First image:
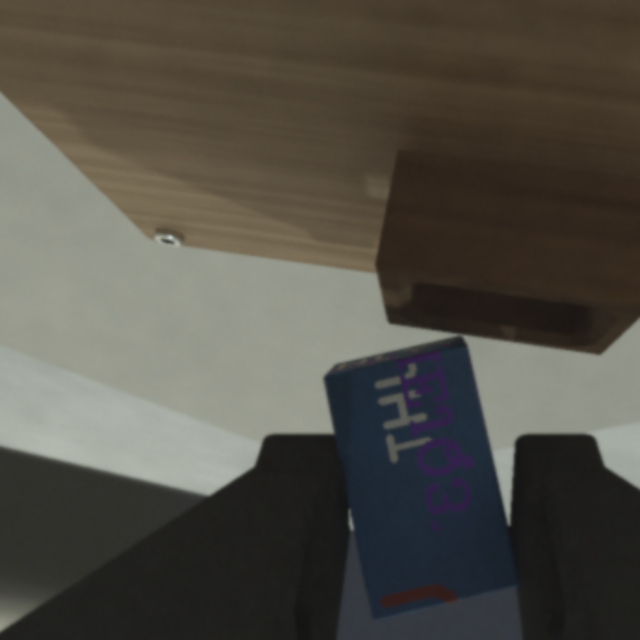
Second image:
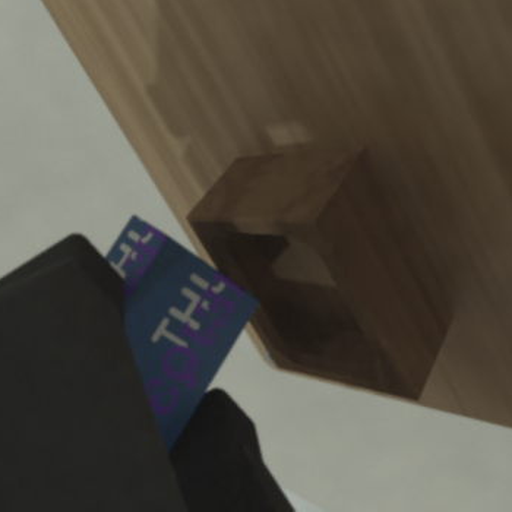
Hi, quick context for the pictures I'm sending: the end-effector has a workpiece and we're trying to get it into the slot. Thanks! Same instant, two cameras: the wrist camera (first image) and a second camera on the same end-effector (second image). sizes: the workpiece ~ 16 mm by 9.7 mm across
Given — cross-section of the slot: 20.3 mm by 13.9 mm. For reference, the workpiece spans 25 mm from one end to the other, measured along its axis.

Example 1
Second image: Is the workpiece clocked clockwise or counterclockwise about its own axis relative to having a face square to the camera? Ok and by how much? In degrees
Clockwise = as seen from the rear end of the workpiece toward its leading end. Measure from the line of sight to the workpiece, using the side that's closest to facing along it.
clockwise, 36 degrees
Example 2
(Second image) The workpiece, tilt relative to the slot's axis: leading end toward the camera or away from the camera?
toward
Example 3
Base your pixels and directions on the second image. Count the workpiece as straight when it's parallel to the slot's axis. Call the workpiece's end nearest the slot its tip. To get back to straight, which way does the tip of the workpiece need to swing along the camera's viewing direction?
Away from the camera
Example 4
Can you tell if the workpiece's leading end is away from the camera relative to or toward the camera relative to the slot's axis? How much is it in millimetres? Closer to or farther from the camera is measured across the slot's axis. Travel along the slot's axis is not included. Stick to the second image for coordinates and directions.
toward, 2.3 mm
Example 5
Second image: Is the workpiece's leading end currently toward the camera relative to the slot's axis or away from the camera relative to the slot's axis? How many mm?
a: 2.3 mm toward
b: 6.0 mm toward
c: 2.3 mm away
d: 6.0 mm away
a
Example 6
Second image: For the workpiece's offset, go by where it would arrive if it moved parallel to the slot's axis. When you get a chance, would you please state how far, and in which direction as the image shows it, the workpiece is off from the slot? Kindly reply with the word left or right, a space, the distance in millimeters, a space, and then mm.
left 12.3 mm
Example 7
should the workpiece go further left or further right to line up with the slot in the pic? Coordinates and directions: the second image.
further right
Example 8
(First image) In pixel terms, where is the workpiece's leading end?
(396, 354)
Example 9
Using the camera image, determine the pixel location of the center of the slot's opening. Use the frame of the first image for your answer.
(501, 317)
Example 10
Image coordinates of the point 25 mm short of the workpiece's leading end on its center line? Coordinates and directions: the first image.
(444, 578)
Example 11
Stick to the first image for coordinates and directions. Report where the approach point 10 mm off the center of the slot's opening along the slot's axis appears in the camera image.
(491, 412)
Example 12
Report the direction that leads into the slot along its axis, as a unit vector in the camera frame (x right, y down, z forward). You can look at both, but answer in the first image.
[0.15, -0.89, 0.43]
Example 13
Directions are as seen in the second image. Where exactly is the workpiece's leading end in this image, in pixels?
(195, 256)
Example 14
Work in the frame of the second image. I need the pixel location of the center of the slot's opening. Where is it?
(293, 305)
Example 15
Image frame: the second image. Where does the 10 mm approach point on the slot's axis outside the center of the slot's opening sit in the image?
(252, 370)
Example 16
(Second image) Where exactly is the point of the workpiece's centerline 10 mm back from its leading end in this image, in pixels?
(150, 328)
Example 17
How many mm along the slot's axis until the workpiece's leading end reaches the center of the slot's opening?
4.3 mm
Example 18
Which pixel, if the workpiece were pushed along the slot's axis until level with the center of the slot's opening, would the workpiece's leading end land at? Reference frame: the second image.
(214, 232)
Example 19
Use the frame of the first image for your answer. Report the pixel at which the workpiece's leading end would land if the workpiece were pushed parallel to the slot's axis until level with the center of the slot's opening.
(402, 317)
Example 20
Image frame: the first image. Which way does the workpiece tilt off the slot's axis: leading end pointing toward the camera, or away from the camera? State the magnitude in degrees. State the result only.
toward, 20 degrees
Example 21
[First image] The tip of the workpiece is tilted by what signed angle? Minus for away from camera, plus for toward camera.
+20°
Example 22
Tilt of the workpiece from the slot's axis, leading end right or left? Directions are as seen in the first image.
left
